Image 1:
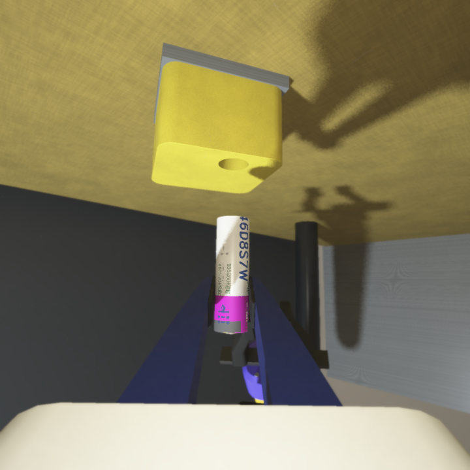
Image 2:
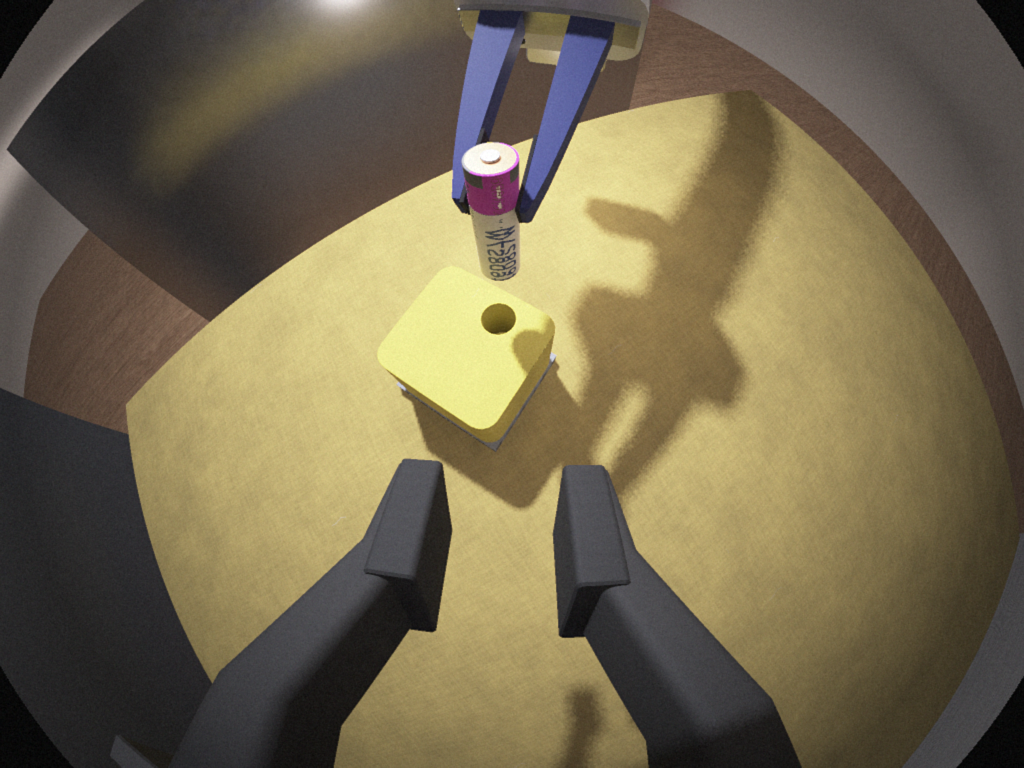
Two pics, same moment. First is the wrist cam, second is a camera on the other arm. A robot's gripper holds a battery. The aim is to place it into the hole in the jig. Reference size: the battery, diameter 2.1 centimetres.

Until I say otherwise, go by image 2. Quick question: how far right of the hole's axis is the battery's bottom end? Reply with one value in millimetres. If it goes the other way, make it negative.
+4.2
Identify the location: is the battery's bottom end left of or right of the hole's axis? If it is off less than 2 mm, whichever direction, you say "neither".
Right
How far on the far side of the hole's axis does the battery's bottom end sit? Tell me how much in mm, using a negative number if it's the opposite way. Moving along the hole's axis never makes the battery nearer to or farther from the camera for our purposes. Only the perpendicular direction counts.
+9.7
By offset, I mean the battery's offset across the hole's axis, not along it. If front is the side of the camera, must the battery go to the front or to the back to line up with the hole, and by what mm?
To the front, 9.7 mm.
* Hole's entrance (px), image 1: (233, 164)
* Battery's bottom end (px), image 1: (233, 219)
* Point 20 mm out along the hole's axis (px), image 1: (232, 191)
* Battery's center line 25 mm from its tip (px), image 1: (232, 257)
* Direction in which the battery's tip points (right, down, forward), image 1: [0.02, -0.99, 0.17]
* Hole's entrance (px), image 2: (498, 318)
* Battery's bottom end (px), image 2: (500, 264)
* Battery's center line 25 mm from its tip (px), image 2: (497, 233)
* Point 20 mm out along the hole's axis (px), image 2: (496, 302)
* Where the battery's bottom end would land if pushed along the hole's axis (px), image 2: (503, 303)
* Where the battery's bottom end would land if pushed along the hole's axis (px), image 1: (234, 158)
